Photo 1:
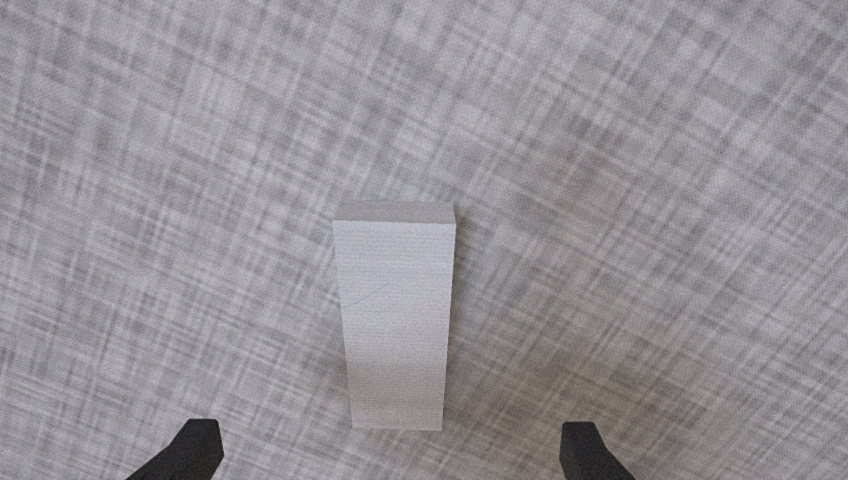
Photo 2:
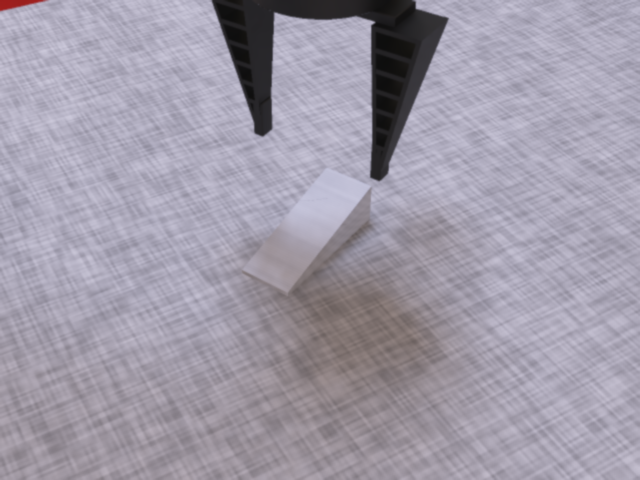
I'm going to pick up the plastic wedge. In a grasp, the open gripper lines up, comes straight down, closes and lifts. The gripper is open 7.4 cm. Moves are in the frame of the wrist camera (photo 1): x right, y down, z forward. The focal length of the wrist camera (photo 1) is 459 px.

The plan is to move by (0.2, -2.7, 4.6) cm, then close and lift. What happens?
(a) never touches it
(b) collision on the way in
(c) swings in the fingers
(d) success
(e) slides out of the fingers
d
